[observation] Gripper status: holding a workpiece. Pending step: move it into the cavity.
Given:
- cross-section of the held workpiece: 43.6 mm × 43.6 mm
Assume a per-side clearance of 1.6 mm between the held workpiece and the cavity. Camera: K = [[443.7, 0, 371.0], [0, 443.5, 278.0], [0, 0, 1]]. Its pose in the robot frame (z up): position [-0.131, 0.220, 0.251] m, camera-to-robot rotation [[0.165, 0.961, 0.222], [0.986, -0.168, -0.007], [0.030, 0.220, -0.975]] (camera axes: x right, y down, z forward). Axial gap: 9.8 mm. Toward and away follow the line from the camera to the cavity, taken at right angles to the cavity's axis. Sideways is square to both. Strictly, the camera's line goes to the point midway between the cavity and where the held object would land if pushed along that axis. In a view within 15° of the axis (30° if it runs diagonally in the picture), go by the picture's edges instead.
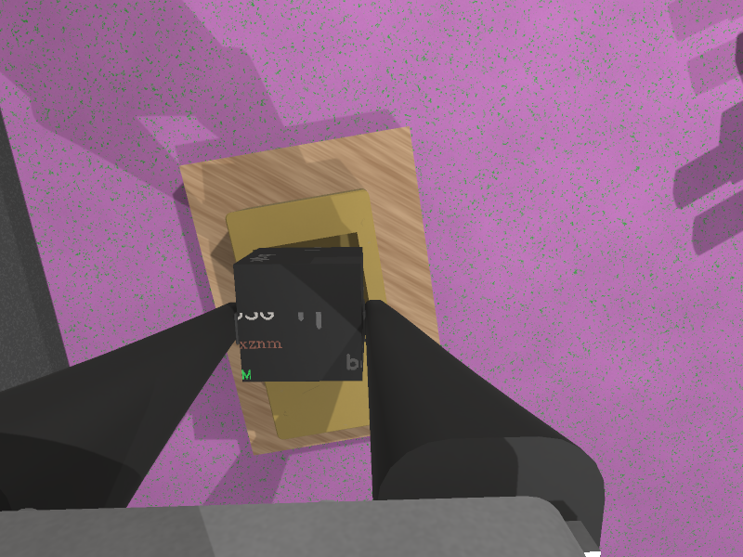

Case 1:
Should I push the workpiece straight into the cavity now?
Not yet. Twist the workpiece 9 degrees counterclockwise, as seen from its back end. Then push it straight in.

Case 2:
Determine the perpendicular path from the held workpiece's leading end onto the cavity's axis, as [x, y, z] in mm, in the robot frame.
[0.0, 0.0, 0.0]

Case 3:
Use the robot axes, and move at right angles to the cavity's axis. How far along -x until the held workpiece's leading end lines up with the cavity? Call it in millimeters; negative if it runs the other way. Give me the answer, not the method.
0.0

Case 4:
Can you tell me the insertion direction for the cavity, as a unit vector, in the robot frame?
[0.00, 0.00, -1.00]
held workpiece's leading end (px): [312, 297]
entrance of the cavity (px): [314, 291]
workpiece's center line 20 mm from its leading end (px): [306, 311]
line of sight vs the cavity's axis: 15 degrees
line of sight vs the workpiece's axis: 17 degrees
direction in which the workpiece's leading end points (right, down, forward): [0.00, -0.23, 0.97]
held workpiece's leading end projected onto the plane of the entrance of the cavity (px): [315, 291]
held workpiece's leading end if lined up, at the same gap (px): [312, 297]
